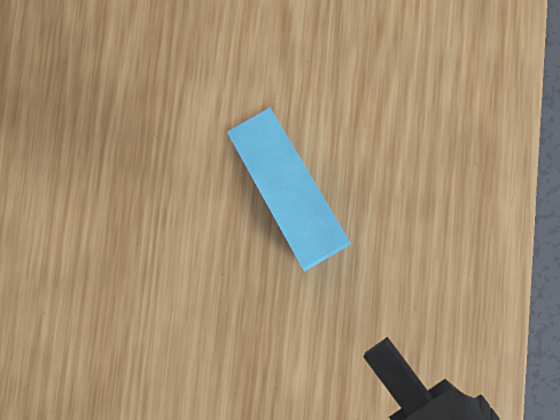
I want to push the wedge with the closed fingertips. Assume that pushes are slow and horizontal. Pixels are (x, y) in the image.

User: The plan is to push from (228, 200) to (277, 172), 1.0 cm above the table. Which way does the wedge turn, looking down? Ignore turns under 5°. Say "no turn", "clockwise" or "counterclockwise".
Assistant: clockwise
